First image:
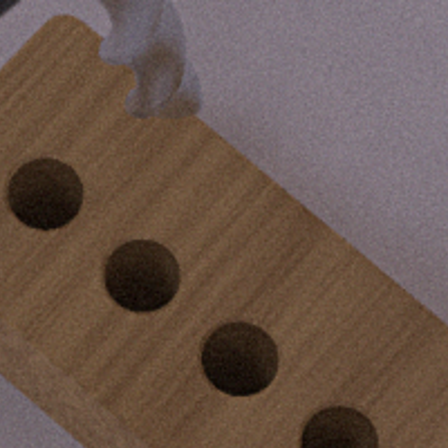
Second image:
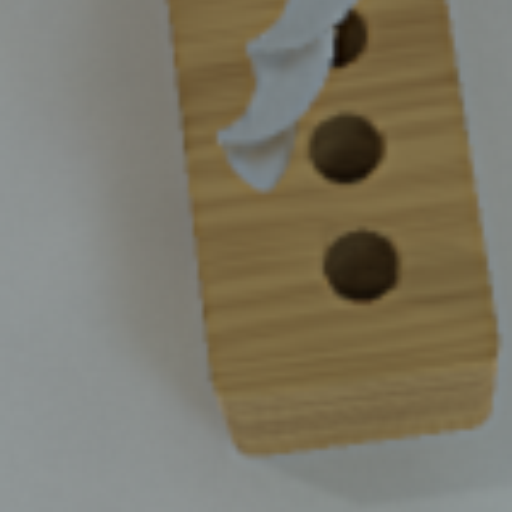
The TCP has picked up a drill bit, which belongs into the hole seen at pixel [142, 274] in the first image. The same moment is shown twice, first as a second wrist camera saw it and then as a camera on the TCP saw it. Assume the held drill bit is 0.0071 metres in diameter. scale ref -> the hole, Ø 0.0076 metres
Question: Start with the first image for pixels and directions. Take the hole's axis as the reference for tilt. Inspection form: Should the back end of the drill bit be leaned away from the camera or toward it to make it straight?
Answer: The back end should be leaned 11° away from the camera.
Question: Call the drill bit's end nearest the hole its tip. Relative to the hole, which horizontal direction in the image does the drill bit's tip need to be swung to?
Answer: Left
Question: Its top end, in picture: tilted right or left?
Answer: left
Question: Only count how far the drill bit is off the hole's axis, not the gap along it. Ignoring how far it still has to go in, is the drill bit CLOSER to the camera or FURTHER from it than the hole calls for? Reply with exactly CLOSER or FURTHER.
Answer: FURTHER
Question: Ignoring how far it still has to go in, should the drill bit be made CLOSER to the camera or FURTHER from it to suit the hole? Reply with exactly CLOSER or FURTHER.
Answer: CLOSER
